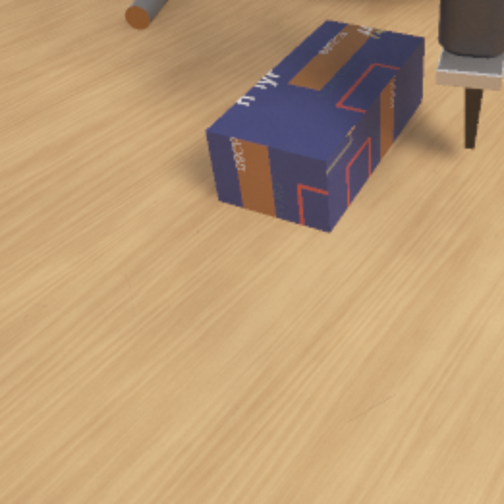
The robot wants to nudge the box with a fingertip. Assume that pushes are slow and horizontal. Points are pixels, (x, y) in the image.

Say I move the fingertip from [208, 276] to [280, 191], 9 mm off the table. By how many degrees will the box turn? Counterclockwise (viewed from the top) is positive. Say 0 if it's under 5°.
0
